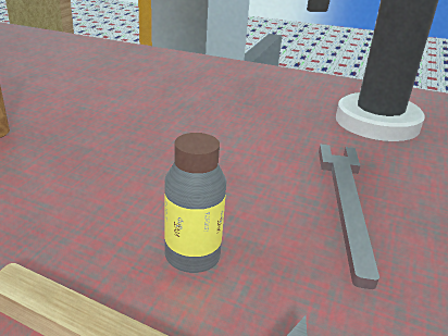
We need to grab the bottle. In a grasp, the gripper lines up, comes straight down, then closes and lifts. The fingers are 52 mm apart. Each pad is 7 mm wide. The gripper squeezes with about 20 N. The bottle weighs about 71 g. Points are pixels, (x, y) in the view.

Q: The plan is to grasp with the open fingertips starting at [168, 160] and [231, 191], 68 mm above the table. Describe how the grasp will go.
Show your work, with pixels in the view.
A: Way in: clear.
The fingers overlap it by 23 mm from their tips.
Width at the pads: 34 mm
Once gripped, the pads press on it about 30° from head-on.
Weight: about 71 g
Center of mass: [194, 207], 0 mm horizontally from the middle of where it's gripped
The pads can hold that.
Answer: It's held firmly, and lifts cleanly.
